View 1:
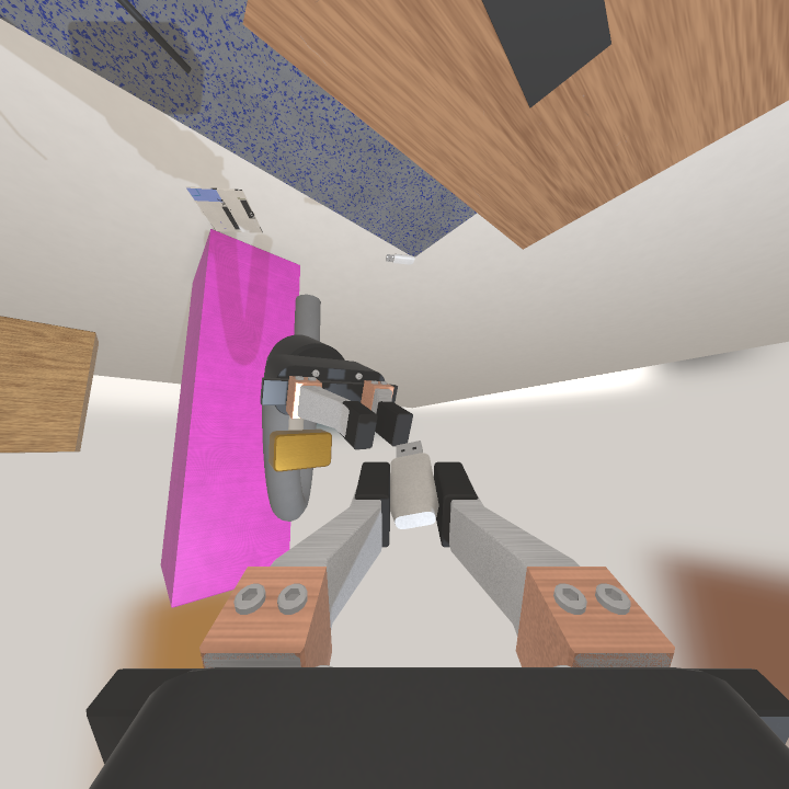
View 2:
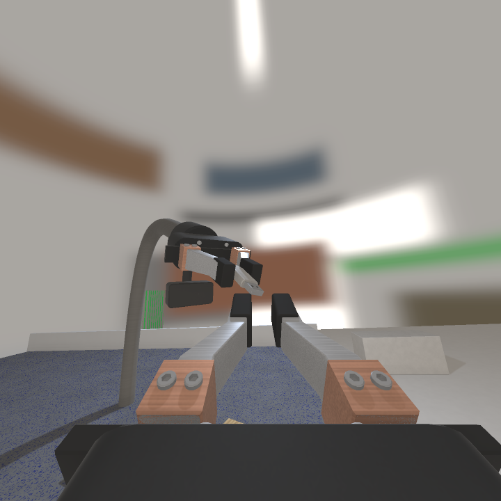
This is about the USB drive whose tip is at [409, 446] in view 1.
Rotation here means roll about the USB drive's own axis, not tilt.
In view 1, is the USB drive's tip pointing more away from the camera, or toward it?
Away

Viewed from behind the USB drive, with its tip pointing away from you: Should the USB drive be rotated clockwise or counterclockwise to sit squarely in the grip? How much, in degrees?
Clockwise, 14 degrees
